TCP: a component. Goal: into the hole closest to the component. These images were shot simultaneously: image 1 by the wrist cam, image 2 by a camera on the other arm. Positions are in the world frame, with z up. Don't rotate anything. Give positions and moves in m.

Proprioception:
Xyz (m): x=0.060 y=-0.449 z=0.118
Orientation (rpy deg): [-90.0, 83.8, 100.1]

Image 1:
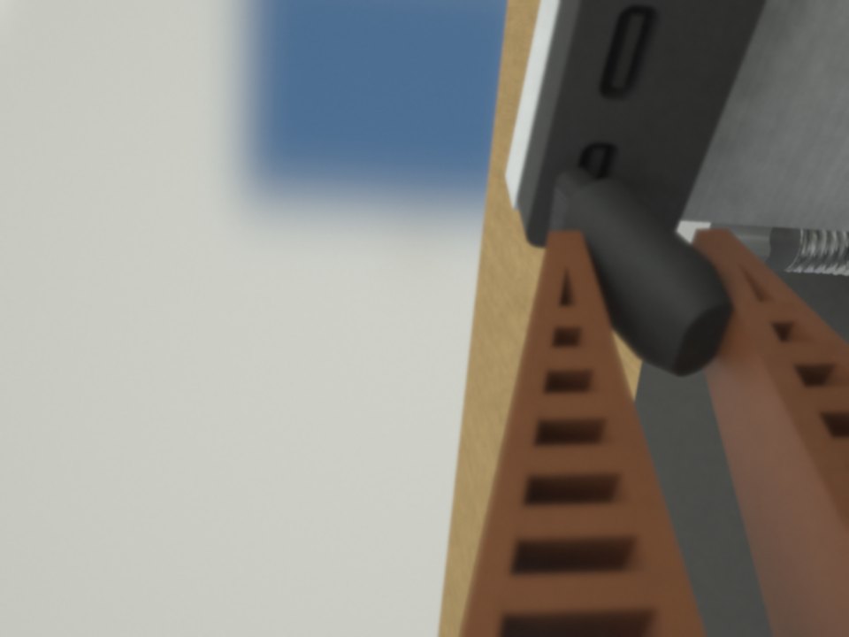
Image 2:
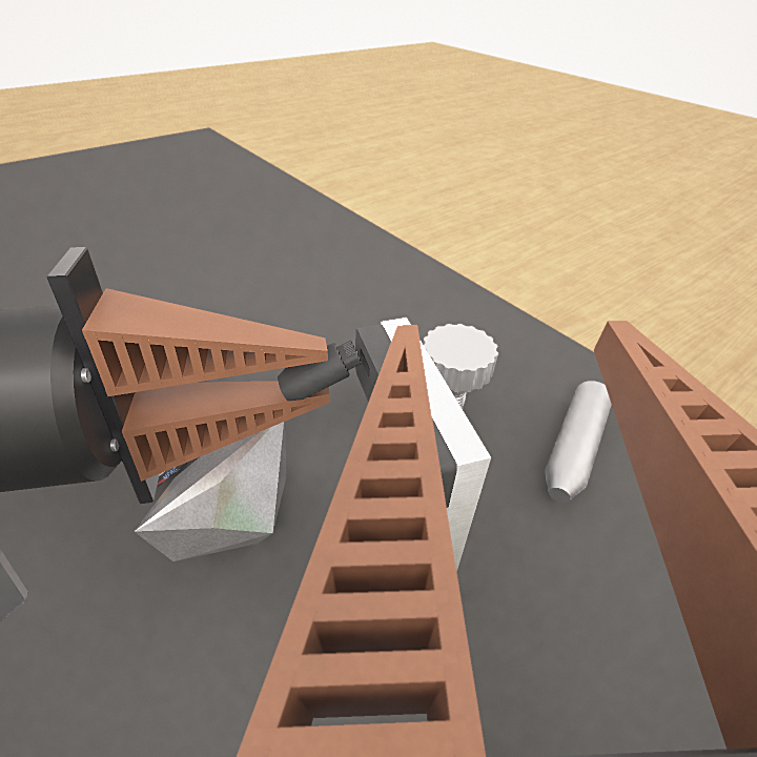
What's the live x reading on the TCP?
0.060 m
